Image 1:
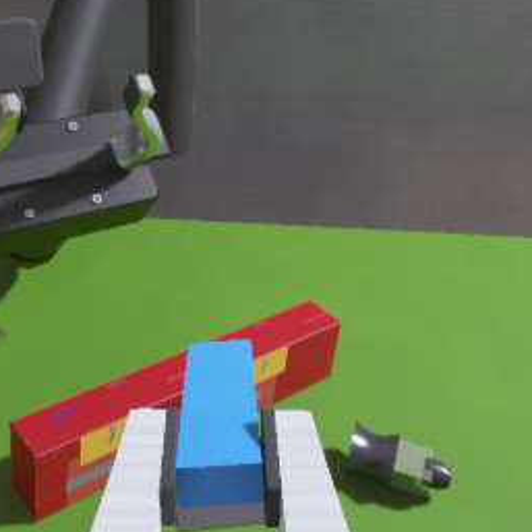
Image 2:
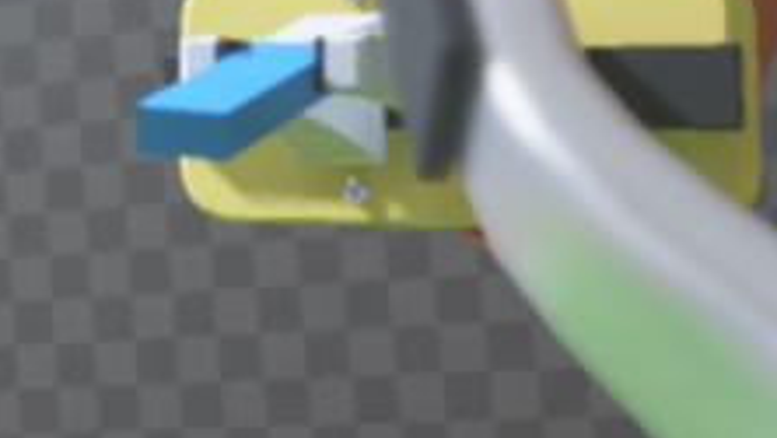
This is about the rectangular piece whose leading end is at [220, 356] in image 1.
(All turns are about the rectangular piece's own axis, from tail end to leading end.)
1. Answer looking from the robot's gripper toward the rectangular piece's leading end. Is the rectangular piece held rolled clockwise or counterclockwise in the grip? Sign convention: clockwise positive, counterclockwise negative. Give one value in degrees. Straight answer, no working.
-4.7

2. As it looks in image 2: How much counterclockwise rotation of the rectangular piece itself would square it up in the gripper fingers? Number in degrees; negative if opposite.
4.7
